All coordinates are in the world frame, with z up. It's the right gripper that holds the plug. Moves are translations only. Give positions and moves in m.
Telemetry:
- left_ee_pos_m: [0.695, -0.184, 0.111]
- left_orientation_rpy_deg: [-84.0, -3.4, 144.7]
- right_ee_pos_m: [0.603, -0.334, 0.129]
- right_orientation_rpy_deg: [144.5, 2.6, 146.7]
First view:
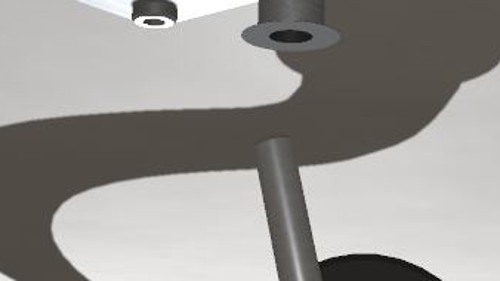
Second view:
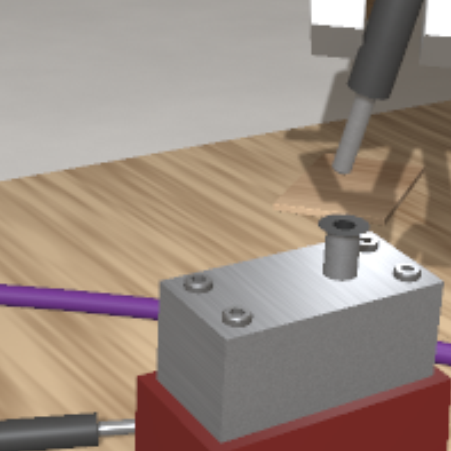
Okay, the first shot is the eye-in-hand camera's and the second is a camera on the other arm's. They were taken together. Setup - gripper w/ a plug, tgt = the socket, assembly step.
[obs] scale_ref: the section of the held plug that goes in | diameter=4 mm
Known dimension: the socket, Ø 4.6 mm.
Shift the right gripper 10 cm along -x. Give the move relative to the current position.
[-0.100, 0.000, 0.000]
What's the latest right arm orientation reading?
[144.5, 2.6, 146.7]
